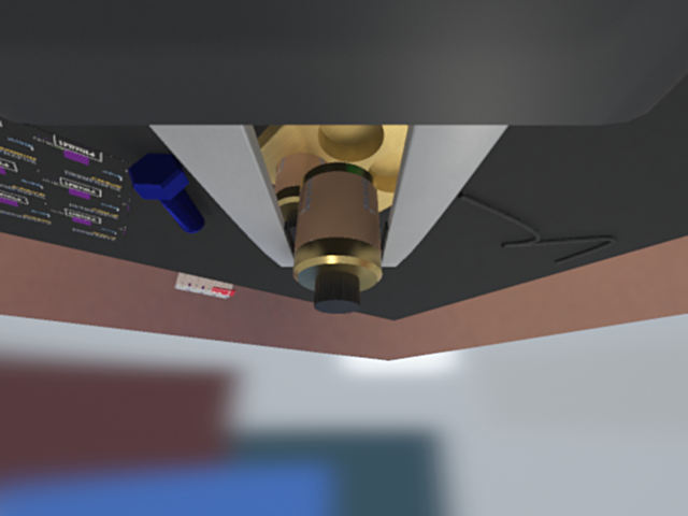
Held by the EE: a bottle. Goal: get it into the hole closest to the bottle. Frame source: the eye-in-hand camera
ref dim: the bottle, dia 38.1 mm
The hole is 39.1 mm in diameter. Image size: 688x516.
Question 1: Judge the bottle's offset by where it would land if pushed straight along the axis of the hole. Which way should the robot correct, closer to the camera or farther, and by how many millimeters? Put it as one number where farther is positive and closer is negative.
+7.0 mm
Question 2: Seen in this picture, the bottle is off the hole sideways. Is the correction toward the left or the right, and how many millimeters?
Toward the right, 6.3 mm
